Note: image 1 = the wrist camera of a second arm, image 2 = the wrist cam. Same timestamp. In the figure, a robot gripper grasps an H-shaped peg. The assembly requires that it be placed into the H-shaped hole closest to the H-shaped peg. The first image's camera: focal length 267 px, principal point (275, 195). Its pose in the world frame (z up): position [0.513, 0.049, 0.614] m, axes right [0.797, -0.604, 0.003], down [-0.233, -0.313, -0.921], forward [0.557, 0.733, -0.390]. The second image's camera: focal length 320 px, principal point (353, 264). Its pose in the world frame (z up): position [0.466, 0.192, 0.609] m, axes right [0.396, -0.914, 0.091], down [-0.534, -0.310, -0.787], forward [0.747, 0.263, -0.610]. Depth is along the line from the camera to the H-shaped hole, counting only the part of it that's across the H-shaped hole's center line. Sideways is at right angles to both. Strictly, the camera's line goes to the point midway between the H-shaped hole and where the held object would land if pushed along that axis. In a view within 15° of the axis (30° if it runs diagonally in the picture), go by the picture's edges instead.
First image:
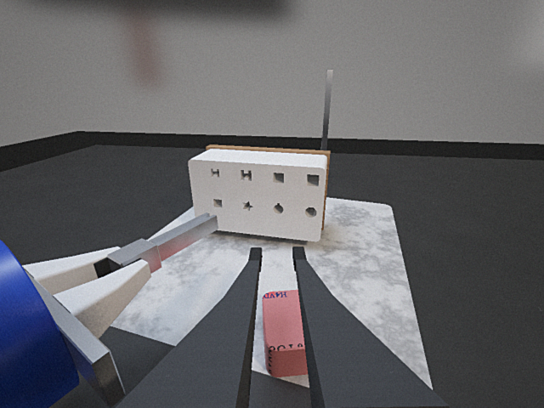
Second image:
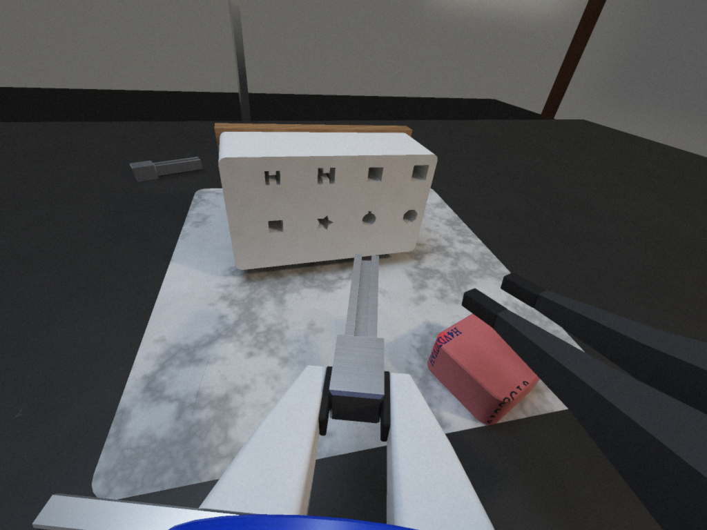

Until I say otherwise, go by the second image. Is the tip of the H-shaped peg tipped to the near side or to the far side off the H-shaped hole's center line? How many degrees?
Far side, 11.1 deg
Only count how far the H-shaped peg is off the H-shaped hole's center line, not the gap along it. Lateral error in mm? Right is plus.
-4.4 mm
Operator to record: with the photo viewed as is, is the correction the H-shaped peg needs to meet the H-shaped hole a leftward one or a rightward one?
Rightward
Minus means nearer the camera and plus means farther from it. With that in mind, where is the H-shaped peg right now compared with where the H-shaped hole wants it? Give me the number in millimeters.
+7.8 mm
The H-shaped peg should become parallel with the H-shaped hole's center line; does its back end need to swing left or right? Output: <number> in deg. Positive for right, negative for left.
18.6
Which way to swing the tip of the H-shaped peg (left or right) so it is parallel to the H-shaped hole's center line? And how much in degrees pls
Left, 18.6 deg
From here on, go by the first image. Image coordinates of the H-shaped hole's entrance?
(246, 175)
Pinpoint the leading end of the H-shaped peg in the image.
(212, 220)
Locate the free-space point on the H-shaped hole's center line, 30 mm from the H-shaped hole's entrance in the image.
(236, 185)
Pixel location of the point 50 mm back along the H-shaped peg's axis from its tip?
(155, 250)
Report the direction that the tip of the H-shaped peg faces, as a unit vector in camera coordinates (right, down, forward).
[0.56, -0.32, 0.77]
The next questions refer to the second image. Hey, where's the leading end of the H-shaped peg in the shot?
(366, 264)
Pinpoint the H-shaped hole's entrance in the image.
(326, 176)
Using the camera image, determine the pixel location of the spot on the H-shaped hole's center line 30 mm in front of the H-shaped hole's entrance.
(337, 196)
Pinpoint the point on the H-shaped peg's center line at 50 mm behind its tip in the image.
(360, 345)
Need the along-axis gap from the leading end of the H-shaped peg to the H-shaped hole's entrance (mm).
86.4 mm
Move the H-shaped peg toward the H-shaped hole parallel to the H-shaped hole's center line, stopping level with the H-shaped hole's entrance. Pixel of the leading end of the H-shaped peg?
(325, 188)
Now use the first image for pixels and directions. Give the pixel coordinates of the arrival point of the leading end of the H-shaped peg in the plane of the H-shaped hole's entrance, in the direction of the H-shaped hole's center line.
(246, 183)
